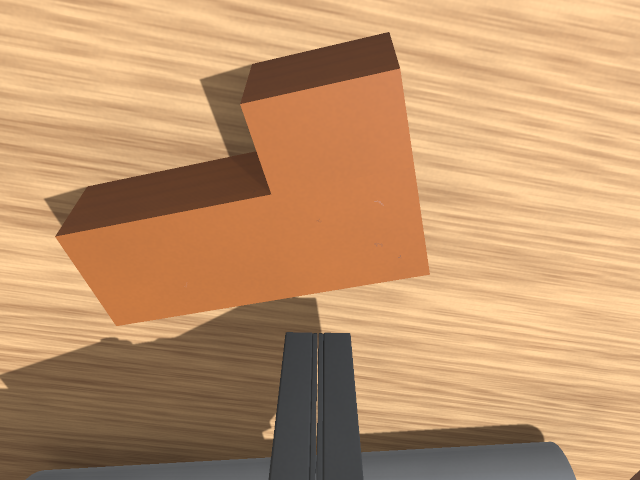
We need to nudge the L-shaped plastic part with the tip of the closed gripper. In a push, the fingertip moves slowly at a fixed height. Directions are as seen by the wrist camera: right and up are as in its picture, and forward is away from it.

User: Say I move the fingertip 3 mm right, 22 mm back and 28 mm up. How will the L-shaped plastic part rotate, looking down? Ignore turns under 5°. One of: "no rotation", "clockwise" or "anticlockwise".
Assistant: anticlockwise
